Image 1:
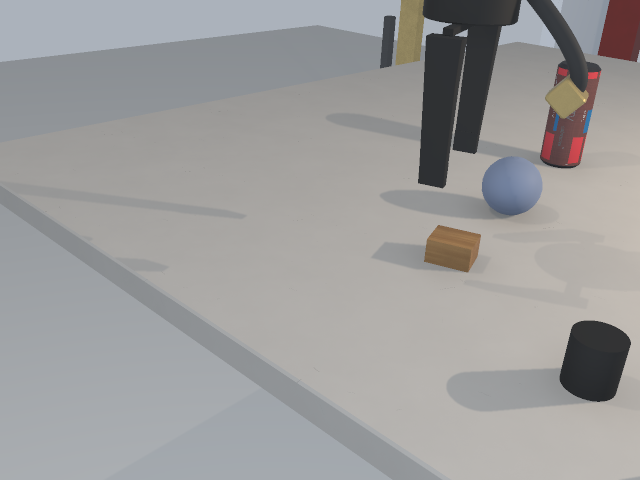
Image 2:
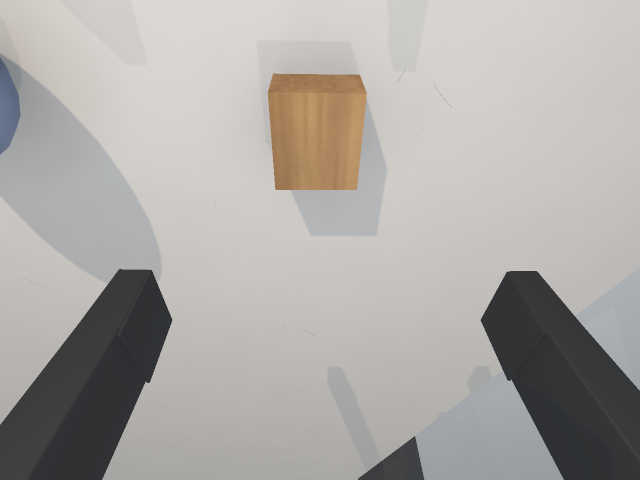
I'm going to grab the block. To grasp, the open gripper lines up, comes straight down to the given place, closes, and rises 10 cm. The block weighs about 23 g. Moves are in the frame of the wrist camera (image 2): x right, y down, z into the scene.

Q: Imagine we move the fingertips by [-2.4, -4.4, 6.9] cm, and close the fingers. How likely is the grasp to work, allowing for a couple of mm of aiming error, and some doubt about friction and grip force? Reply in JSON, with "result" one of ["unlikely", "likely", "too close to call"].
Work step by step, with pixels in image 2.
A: Open fingertips: [177, 182] and [372, 184]
Their height above the table: 1.1 cm
Way in: clear.
The fingers overlap it by 1.3 cm from their tips.
They meet a corner or a slope.
That's too steep for friction to hold.
Answer: {"result": "unlikely"}

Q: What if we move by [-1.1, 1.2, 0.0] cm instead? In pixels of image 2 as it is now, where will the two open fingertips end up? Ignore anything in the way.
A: [124, 337] and [454, 336]

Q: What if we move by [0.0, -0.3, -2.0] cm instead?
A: [122, 296] and [535, 297]

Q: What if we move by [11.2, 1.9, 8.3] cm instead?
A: [449, 306] and [625, 307]
